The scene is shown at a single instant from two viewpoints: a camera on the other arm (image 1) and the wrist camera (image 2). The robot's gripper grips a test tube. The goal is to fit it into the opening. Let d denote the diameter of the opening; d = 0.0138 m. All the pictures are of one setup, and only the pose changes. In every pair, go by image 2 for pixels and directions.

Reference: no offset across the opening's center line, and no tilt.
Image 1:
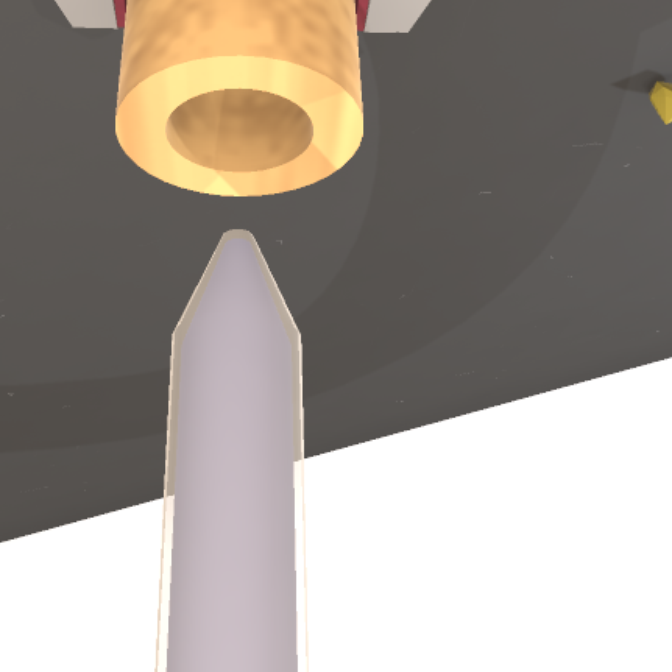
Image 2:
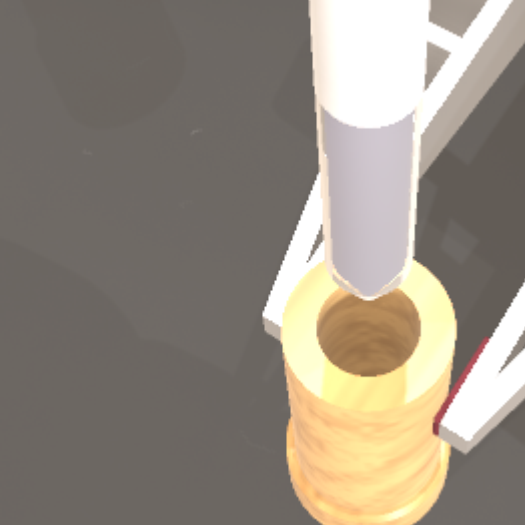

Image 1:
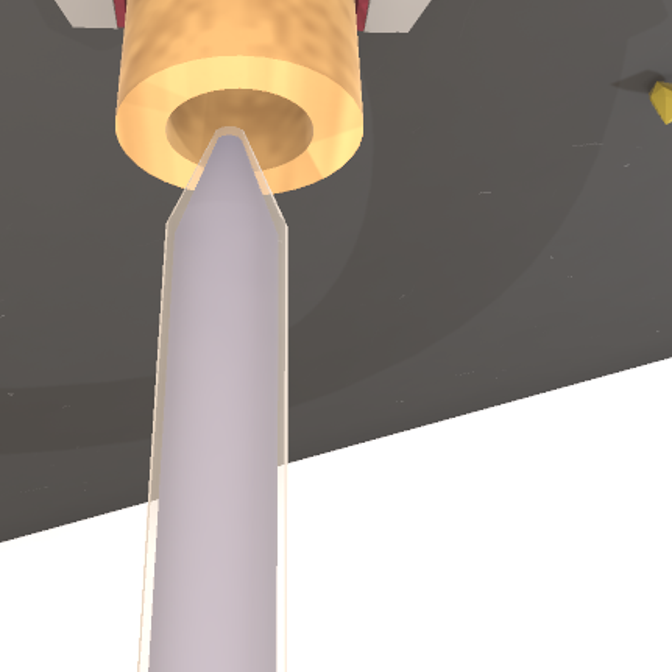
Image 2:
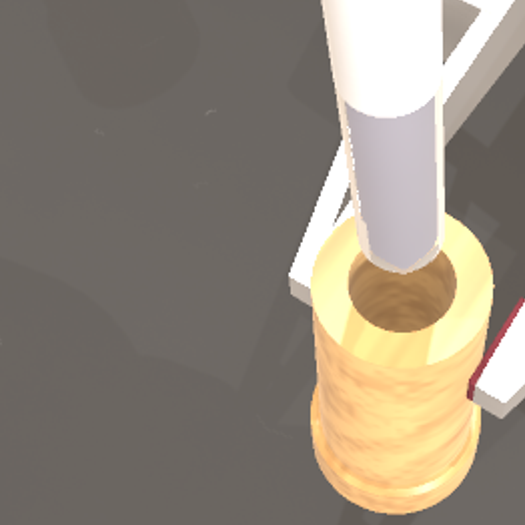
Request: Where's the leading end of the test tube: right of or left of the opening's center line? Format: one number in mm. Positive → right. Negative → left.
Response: 0.1

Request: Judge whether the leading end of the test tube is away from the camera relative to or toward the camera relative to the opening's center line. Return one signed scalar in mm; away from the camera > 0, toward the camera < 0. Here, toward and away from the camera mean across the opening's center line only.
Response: 1.9

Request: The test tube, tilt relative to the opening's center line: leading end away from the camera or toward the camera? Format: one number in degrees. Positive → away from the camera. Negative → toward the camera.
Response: 4

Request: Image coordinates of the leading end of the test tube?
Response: (403, 263)

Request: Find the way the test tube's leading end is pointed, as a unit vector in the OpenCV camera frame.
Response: [0.04, 0.52, 0.85]
